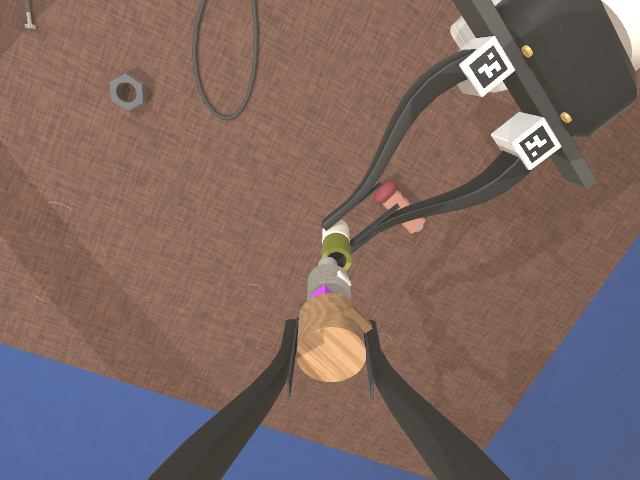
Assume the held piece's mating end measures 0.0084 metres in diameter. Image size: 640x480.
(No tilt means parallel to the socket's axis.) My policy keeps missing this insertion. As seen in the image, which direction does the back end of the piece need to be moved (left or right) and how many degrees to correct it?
Left, 2 degrees
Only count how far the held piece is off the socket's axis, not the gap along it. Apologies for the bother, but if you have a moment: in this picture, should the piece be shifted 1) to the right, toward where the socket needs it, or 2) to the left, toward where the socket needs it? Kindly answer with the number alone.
1
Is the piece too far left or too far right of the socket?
left
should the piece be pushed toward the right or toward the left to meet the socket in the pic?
toward the right
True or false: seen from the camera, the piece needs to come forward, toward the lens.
False
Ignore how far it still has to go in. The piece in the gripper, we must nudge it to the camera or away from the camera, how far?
Away from the camera, 1.9 mm.
